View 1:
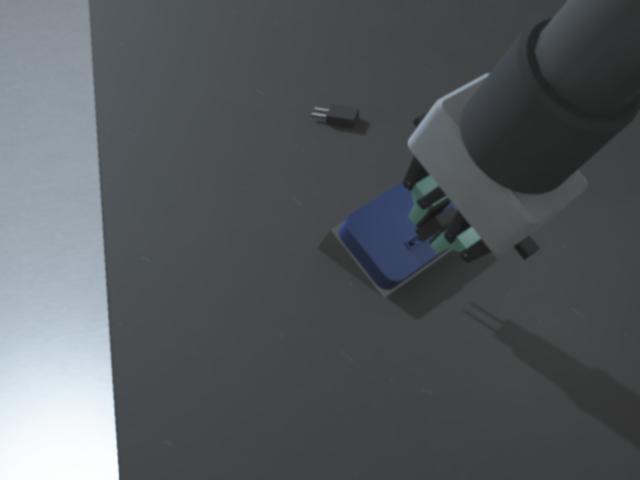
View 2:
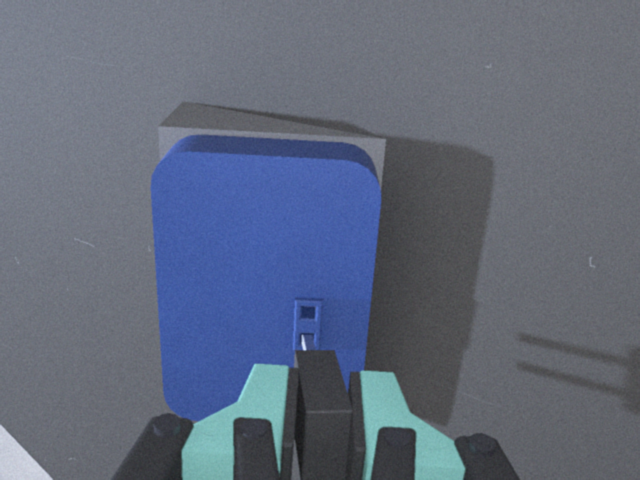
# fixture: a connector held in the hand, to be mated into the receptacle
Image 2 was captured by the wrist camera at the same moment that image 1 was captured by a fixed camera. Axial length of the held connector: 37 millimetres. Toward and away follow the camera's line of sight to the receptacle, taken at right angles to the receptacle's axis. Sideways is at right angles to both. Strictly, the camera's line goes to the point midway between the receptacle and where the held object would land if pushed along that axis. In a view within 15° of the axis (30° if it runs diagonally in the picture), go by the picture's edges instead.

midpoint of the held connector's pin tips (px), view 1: (415, 238)
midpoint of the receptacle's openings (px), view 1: (415, 240)
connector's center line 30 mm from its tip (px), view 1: (441, 221)
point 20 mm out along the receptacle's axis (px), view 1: (428, 227)
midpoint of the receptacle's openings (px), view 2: (307, 326)
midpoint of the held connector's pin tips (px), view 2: (306, 353)
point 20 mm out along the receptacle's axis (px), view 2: (305, 374)
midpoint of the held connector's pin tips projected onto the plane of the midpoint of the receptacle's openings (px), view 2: (307, 338)
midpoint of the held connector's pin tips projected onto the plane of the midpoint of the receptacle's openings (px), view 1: (411, 243)
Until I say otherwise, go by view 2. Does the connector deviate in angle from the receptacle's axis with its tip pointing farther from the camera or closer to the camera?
farther
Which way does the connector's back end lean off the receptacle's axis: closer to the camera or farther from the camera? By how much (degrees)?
closer, 5°
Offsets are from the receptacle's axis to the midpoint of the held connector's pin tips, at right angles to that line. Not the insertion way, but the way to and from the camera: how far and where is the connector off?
3.5 mm too far from the camera
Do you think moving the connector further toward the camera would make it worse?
No
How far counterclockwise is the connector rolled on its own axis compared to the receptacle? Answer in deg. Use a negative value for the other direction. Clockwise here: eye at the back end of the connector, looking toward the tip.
-1
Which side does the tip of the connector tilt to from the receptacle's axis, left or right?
left
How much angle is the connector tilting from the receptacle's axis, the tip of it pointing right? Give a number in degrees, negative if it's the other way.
-8
